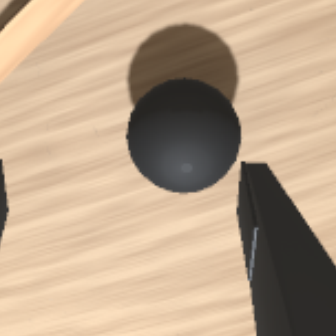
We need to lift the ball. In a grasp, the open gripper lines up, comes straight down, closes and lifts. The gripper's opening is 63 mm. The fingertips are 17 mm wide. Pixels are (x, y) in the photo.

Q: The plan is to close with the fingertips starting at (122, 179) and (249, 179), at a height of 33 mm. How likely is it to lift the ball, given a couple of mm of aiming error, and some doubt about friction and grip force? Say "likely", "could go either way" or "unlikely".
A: could go either way
